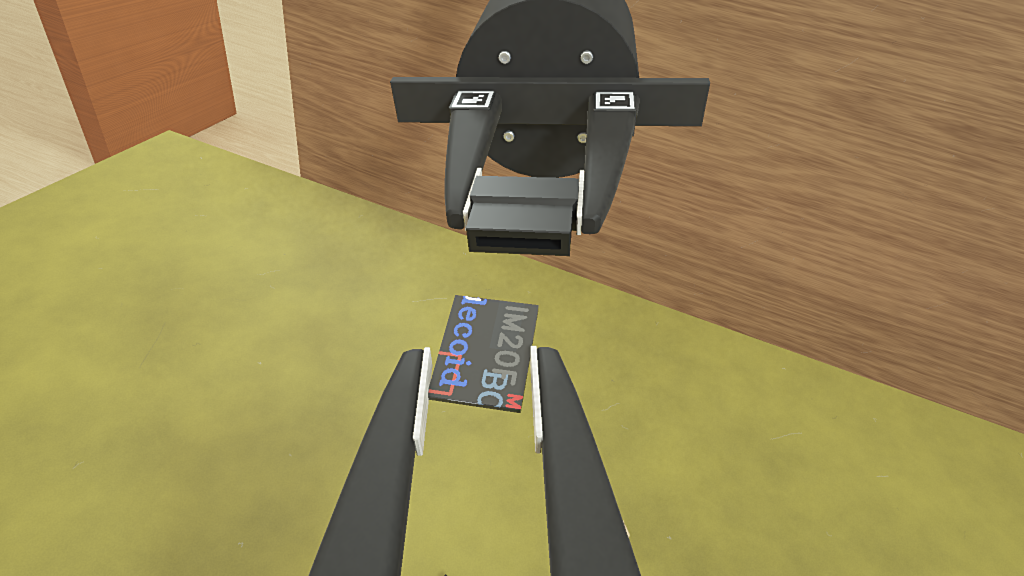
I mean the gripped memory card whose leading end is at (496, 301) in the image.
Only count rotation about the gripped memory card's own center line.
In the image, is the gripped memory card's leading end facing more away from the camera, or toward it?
Away
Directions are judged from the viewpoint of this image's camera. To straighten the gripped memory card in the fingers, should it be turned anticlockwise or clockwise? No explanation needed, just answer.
Clockwise
